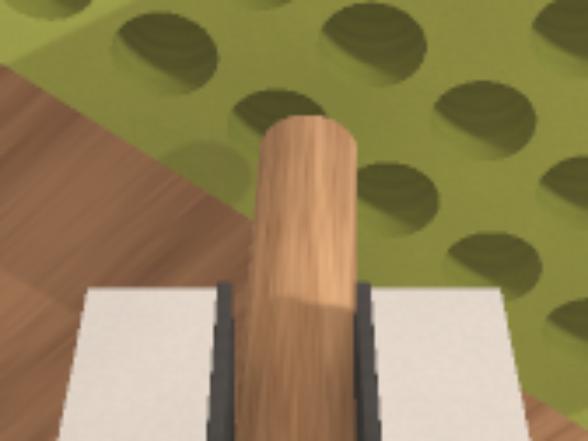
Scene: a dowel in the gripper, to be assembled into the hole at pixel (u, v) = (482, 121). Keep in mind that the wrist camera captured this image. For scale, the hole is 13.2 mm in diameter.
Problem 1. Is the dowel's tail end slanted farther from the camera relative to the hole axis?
no
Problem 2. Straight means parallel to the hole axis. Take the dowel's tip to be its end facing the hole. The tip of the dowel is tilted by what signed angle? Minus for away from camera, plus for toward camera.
-2.5°
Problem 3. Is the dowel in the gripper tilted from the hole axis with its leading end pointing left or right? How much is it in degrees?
1.5° left
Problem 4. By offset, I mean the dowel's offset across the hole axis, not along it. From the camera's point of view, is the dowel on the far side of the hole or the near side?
The near side
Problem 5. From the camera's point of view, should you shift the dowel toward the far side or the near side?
The far side
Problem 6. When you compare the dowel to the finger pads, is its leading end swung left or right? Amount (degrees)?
2.2° right
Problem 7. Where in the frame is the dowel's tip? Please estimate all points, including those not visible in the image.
x=308, y=153
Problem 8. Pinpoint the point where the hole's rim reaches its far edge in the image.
x=481, y=161
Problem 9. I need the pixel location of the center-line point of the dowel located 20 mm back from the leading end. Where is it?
x=302, y=276
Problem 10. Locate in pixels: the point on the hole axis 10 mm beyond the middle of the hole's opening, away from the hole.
x=486, y=179
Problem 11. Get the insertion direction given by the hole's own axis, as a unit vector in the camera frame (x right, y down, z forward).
[0.06, -0.51, 0.86]
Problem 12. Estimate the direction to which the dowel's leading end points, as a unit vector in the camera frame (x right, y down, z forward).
[0.04, -0.47, 0.88]
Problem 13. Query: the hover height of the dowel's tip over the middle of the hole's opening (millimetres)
8
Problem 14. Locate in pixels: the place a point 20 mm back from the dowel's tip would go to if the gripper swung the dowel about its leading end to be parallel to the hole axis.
x=298, y=281
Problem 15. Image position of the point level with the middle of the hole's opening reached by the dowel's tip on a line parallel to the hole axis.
x=311, y=108
